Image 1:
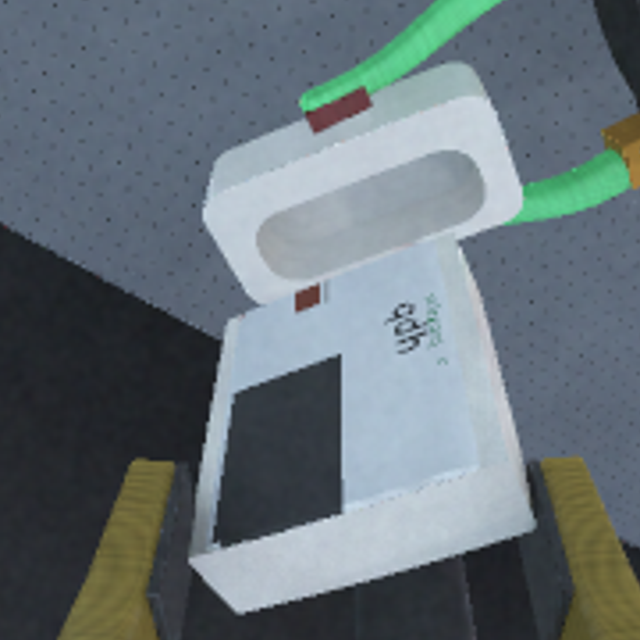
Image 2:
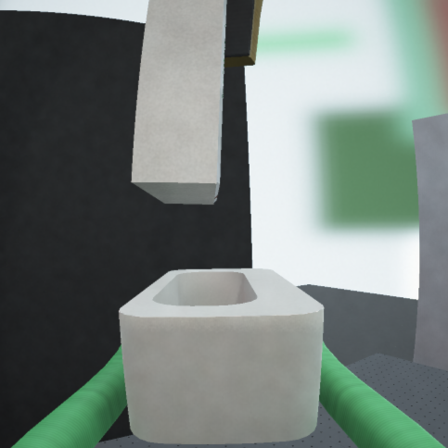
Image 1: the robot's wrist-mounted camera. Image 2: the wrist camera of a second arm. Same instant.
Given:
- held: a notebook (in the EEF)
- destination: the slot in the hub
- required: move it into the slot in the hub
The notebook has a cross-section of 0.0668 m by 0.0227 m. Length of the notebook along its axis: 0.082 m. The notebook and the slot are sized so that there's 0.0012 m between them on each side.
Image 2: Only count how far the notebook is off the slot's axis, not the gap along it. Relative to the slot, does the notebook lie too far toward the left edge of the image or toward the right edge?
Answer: It lies too far toward the left edge.

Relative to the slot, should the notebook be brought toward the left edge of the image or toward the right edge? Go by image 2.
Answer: It should be brought toward the right edge.

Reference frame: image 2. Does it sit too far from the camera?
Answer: Yes.

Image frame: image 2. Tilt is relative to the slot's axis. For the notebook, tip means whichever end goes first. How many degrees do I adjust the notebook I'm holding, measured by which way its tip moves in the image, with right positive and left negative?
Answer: 3°

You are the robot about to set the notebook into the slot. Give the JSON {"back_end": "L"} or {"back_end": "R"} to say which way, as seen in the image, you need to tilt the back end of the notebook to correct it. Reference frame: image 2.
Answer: {"back_end": "L"}
